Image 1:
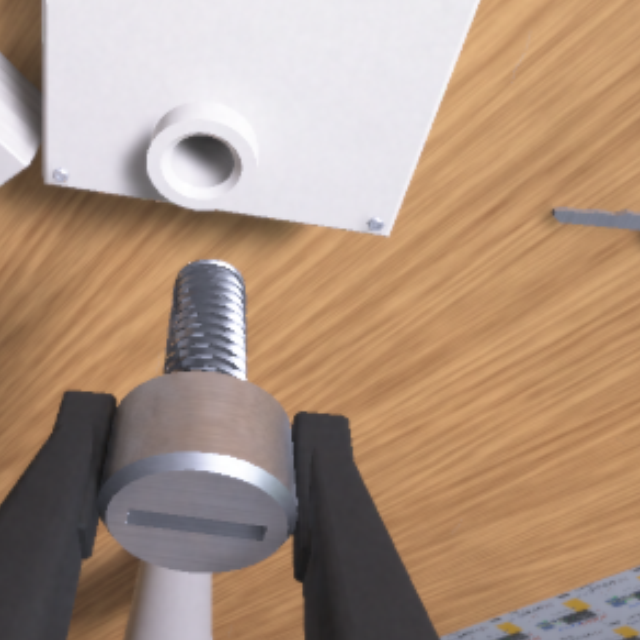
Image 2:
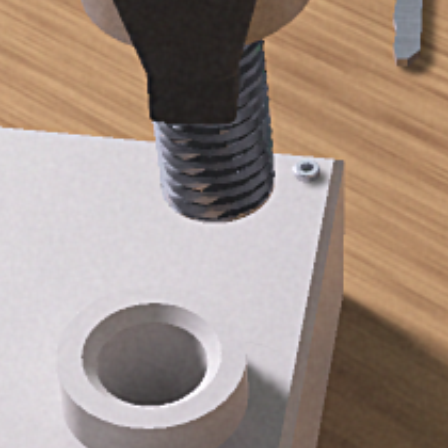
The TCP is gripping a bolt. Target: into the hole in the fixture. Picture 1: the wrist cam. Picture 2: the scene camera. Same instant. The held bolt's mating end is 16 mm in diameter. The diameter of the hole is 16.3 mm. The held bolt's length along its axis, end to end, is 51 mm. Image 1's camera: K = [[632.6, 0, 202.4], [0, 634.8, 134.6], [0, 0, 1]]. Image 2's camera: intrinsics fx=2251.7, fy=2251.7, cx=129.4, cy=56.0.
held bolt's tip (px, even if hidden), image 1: (210, 284)
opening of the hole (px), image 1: (201, 166)
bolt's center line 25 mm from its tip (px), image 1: (204, 379)
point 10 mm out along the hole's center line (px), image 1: (197, 191)
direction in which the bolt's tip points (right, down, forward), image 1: [0.05, -0.50, 0.87]
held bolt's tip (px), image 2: (218, 187)
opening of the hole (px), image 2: (151, 354)
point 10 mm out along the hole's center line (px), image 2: (147, 307)
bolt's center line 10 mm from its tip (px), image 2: (213, 132)
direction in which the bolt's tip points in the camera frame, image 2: [0.10, 0.78, 0.62]
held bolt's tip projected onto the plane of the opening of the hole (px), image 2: (224, 333)
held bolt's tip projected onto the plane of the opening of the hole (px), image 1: (218, 200)

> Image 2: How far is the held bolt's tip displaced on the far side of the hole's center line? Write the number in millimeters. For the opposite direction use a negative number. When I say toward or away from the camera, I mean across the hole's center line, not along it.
3

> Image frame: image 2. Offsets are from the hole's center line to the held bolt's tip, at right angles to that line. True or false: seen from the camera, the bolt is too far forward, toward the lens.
False

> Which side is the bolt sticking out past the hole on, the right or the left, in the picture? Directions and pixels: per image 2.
right

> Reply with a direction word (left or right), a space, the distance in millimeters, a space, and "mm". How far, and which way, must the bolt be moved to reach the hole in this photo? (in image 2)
left 11 mm

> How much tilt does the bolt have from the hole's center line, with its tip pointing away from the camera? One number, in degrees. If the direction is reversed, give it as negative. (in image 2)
-2
